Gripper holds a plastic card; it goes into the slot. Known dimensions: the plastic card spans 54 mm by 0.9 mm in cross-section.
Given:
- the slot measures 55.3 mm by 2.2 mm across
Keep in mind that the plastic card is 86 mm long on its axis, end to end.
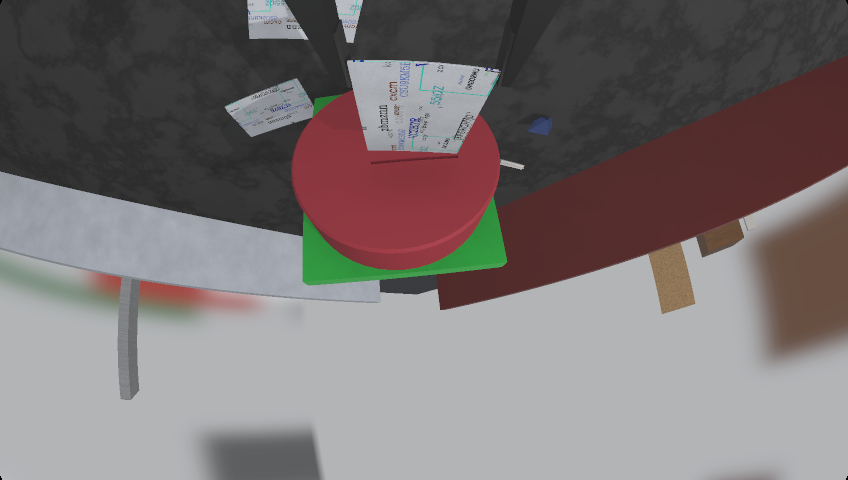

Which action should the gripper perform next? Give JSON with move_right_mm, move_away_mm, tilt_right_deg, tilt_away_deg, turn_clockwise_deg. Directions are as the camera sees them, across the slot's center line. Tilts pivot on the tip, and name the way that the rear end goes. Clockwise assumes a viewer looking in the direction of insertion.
{"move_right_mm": 1.6, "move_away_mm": 0.3, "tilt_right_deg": -3, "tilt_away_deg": 15, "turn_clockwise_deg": -6}
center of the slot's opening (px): (414, 159)
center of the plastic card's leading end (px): (412, 150)
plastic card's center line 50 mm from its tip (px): (418, 110)
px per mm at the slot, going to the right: 1.6
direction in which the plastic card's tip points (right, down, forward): [-0.09, 0.08, 0.99]
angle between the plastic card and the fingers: 12.9°
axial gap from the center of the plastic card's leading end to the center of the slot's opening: 9.3 mm
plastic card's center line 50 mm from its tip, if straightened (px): (413, 89)
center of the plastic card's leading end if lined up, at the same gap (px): (415, 150)
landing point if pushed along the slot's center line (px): (412, 159)
